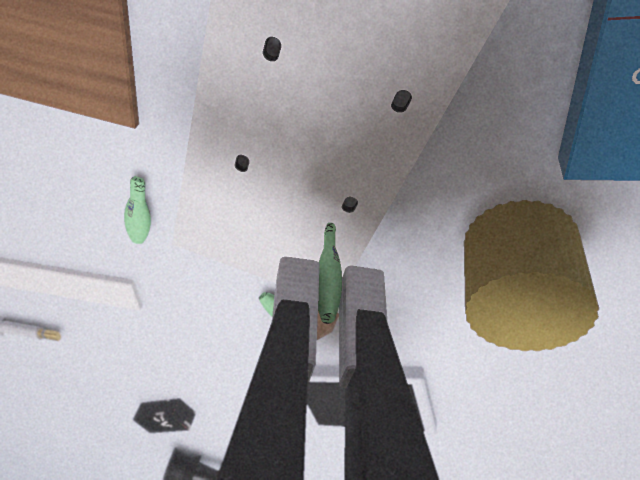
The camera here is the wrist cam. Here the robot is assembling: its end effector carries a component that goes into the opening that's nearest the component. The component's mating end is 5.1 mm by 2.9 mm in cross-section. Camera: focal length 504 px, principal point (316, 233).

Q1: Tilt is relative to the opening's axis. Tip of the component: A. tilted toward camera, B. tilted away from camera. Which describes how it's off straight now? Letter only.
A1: A
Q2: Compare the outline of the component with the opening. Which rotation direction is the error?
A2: Counterclockwise
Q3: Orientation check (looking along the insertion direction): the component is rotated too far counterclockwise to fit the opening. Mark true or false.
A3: True
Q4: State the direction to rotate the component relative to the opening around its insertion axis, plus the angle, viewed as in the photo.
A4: clockwise, 7.4°
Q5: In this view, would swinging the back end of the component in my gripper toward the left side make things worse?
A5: No
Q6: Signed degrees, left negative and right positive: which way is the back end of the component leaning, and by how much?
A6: +9.9°
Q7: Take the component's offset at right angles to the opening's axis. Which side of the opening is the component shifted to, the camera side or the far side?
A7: The far side, 0.9 mm.
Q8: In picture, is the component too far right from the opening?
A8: No
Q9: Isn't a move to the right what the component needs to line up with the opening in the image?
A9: Yes
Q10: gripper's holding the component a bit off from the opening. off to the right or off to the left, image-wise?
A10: to the left
